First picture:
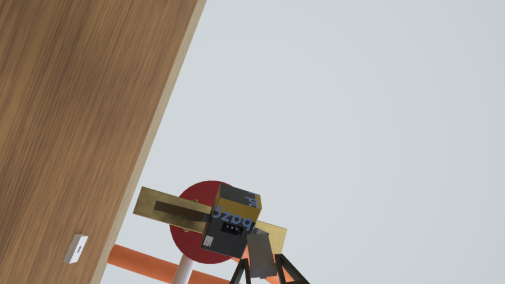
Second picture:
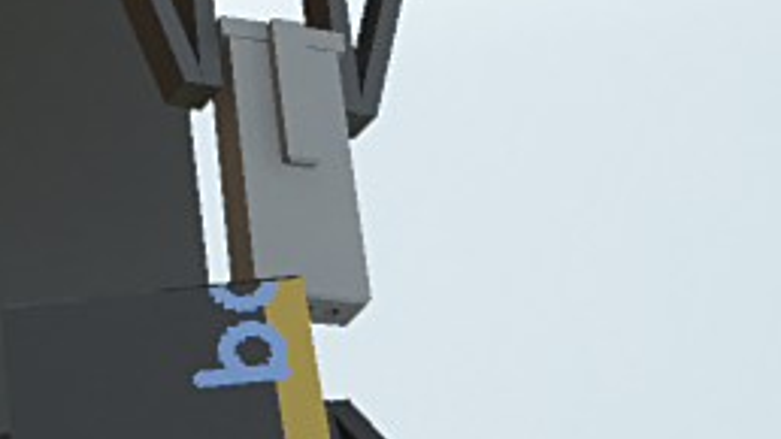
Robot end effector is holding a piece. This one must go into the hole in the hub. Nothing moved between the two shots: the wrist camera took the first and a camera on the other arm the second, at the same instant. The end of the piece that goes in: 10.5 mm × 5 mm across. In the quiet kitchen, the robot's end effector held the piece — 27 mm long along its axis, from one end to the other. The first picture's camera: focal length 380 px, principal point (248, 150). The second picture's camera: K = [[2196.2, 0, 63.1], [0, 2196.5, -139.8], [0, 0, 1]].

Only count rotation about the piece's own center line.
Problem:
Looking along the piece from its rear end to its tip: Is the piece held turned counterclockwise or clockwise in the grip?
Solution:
Clockwise
